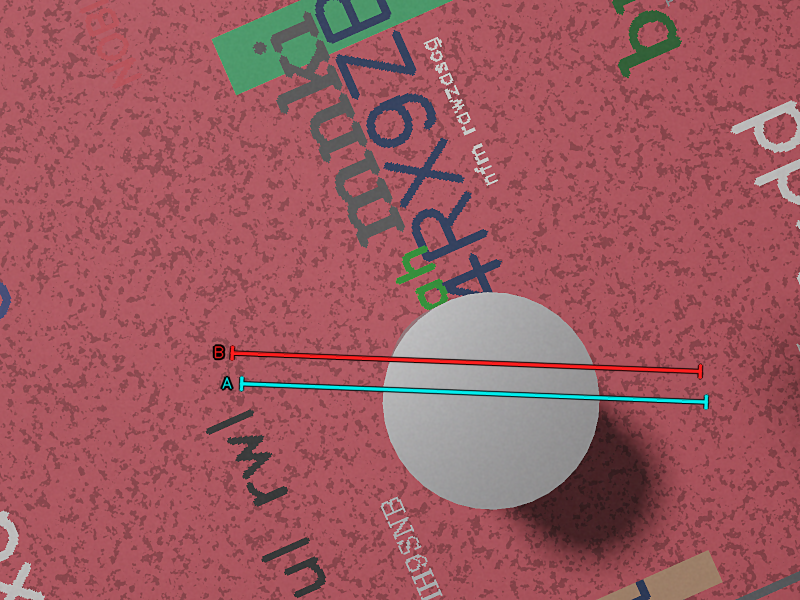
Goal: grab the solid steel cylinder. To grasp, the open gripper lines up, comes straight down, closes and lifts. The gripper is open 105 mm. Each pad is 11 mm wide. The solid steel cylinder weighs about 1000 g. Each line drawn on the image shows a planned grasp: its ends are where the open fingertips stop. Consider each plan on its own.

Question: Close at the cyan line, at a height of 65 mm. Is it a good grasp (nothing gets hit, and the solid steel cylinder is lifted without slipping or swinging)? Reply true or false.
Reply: true

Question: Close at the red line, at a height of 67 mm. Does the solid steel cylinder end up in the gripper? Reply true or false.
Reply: true
